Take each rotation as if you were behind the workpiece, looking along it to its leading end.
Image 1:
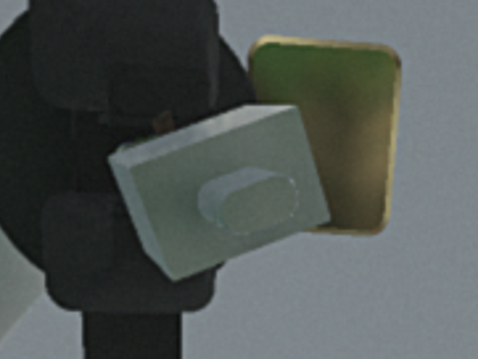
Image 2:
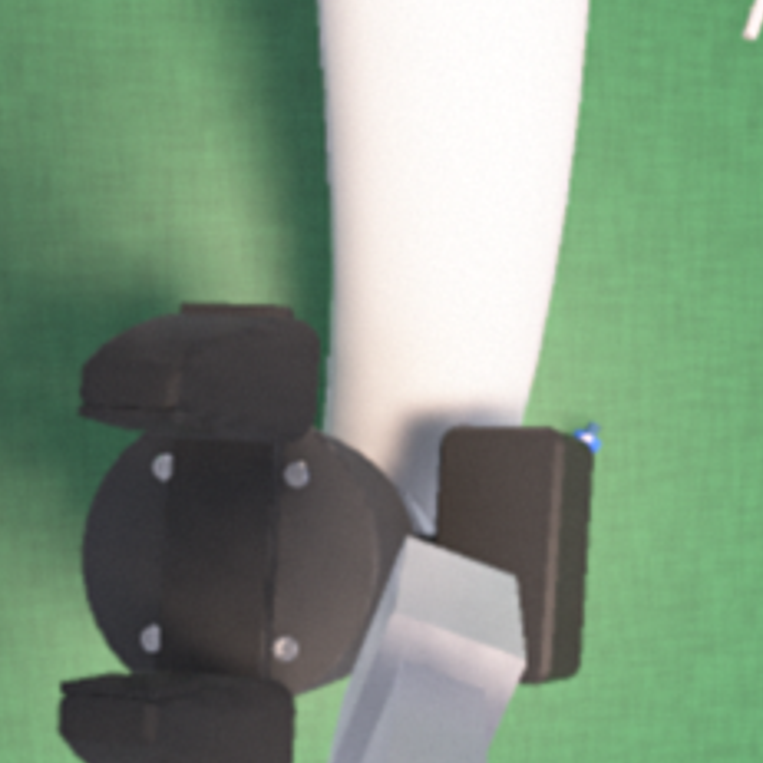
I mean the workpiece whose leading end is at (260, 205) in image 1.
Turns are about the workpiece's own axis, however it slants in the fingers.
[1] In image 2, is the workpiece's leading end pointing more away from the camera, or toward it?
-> away
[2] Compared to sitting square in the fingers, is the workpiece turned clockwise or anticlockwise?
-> clockwise
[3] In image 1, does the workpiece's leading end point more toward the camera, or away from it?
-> toward
